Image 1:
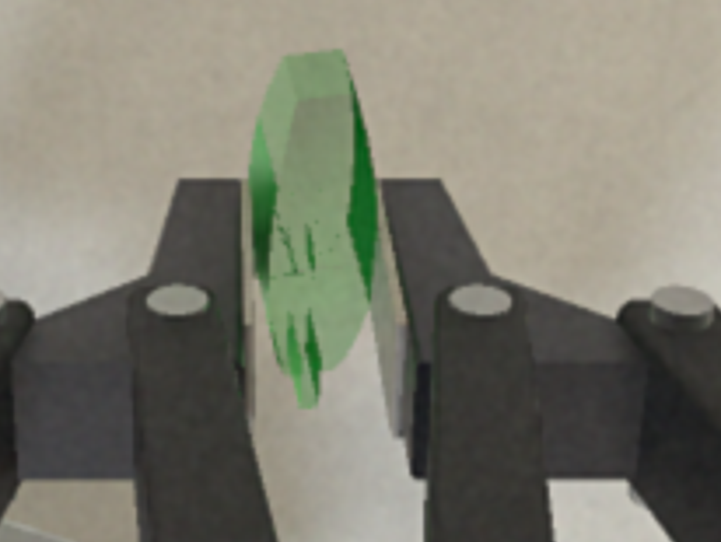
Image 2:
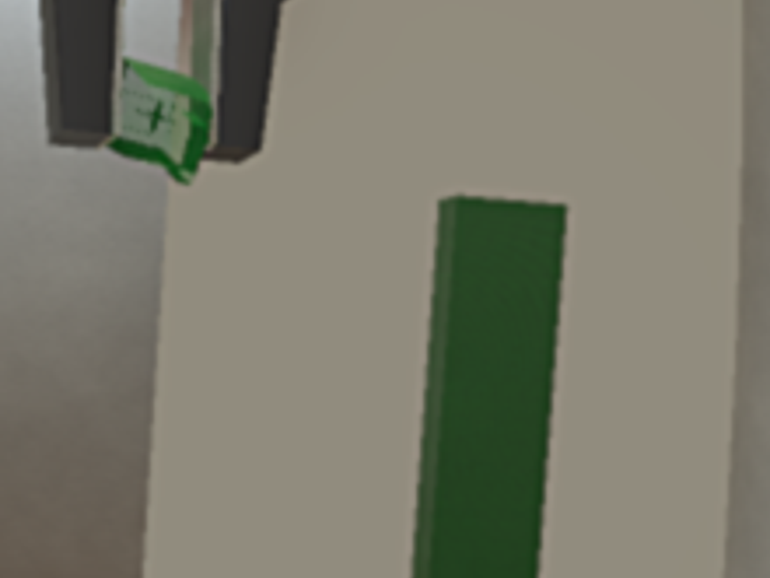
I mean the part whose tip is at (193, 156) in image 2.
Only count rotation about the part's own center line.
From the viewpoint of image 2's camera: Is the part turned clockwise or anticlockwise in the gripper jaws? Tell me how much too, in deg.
10° clockwise
